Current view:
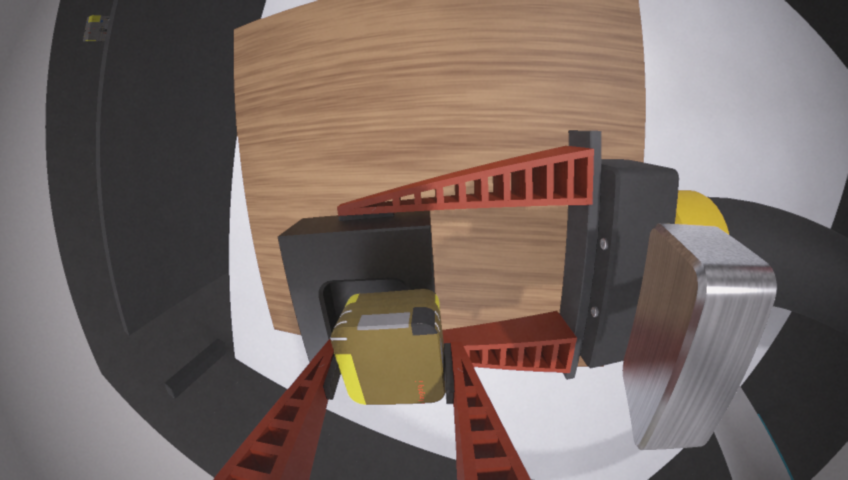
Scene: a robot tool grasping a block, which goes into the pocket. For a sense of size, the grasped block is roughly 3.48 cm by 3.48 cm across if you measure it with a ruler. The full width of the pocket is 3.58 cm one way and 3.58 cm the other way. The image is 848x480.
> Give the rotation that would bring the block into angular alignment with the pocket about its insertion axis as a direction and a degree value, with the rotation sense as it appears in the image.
clockwise 2 deg
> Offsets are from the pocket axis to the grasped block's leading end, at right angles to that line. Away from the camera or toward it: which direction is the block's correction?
Away from the camera.
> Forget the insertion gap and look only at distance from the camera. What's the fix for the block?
Move it away from the camera.
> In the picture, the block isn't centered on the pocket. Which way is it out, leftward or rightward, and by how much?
Rightward, 12.4 mm
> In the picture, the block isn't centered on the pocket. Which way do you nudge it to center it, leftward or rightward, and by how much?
Leftward, 12.4 mm
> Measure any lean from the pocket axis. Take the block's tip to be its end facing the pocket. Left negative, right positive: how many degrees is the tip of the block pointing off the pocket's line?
2°
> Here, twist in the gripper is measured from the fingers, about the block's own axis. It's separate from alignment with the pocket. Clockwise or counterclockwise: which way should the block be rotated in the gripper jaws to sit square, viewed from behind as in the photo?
Clockwise
